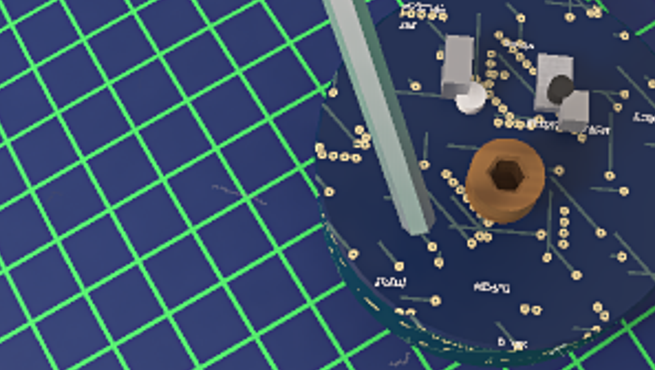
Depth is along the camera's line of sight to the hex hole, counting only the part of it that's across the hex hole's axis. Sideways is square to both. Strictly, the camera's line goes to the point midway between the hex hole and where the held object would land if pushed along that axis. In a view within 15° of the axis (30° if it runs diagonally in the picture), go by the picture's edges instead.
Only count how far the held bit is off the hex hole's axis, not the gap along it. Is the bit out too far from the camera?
No
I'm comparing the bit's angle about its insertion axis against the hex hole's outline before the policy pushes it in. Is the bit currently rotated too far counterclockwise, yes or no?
Yes.
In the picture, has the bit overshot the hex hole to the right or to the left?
It has overshot to the left.
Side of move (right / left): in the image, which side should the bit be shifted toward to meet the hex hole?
Right
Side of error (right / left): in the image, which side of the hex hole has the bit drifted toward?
Left
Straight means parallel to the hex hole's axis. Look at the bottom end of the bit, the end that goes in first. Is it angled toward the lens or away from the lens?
toward
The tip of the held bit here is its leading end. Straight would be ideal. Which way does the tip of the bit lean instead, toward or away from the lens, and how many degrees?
Toward the lens, 23°
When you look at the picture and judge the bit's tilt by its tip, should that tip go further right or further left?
The tip should go further left.
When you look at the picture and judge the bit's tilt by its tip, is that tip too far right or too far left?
The tip is too far right.
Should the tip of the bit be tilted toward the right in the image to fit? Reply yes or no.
no
